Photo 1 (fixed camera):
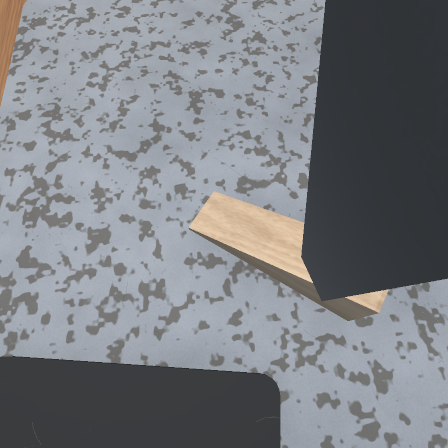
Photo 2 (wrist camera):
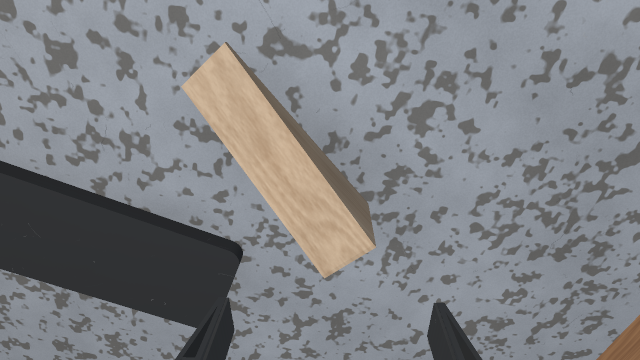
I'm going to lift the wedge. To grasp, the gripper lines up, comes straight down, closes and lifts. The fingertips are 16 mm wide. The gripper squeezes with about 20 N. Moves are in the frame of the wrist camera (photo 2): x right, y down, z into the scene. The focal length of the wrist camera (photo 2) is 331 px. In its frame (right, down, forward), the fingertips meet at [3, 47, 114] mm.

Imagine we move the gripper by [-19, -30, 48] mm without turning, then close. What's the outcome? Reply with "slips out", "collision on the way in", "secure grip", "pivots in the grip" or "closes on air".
collision on the way in

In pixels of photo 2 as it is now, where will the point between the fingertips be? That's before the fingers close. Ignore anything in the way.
[288, 214]

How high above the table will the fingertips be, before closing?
21 mm

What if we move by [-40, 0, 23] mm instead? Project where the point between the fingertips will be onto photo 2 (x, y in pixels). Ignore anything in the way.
[232, 293]

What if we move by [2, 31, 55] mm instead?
[331, 333]

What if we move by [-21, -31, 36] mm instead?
[281, 214]

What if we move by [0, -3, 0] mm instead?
[330, 308]
